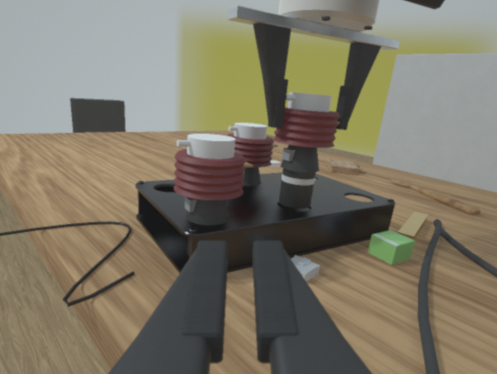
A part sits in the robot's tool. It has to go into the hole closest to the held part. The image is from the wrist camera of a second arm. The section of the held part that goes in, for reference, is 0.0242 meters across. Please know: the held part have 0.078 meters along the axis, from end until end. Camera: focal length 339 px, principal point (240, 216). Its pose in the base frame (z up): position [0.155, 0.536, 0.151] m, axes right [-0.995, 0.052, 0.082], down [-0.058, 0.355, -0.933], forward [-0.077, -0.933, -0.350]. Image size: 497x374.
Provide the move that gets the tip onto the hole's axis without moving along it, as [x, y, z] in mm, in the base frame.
[0.0, 0.0, 0.0]
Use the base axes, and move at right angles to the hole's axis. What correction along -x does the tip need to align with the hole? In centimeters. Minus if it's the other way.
0.00
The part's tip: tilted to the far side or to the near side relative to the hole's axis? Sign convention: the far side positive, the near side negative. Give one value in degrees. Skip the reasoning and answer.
0
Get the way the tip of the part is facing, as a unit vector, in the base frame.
[0.00, 0.00, -1.00]
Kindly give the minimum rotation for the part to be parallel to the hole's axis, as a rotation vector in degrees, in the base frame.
[0, 0, 0]
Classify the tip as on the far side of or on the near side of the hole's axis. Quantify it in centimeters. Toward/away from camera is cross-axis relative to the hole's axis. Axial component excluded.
Can't tell exactly from this view: somewhere between 0.50 cm to the near side and 0.60 cm to the far side. I'd look again from closer, or from another side.
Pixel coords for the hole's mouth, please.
(294, 205)
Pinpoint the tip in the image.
(294, 203)
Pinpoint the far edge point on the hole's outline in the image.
(294, 200)
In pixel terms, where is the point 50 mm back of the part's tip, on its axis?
(304, 136)
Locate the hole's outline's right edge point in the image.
(310, 207)
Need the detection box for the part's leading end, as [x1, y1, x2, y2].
[279, 198, 309, 208]
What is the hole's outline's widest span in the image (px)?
33 px
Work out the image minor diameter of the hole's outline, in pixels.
10 px
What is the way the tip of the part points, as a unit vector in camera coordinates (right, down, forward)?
[-0.08, 0.93, 0.35]
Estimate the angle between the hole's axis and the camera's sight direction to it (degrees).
72°
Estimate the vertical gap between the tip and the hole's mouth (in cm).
0.16 cm
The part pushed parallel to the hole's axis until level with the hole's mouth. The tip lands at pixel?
(294, 205)
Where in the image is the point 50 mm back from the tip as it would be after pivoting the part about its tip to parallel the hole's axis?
(304, 136)
